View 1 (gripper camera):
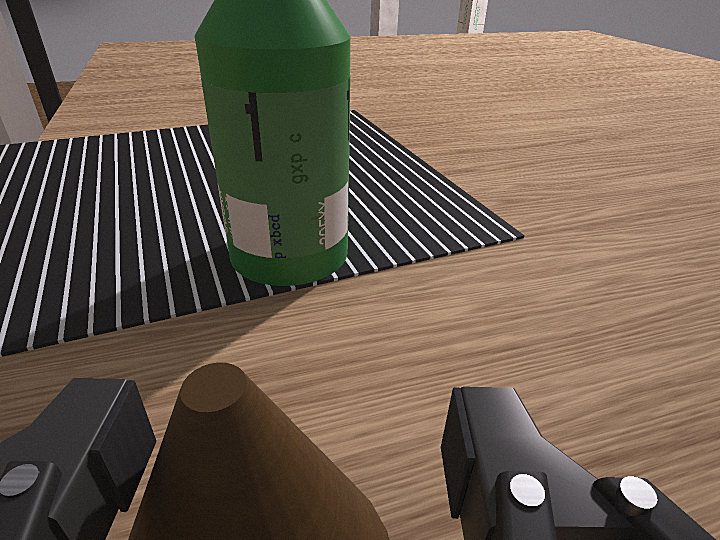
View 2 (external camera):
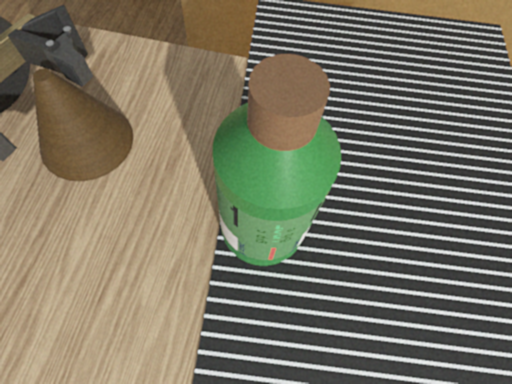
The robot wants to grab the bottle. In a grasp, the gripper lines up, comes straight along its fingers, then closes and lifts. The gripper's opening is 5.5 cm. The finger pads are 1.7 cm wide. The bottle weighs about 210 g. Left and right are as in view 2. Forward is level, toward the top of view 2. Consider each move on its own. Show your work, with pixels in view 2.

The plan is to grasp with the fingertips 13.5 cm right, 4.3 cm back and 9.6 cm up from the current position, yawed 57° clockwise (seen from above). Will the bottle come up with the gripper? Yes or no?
Open fingertips: (207, 34) and (377, 35)
Their height above the table: 15.2 cm
Way in: clear.
Between the pads: nothing. They close 0.4 cm to the side of it.
Answer: No

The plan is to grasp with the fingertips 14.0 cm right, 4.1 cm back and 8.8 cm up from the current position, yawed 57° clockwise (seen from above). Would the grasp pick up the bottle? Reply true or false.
Open fingertips: (226, 52) and (383, 52)
Their height above the table: 14.4 cm
Way in: clear.
The fingers overlap it by 0.4 cm from their tips.
They only catch its edge, so the first finger pushes it aside.
Answer: false
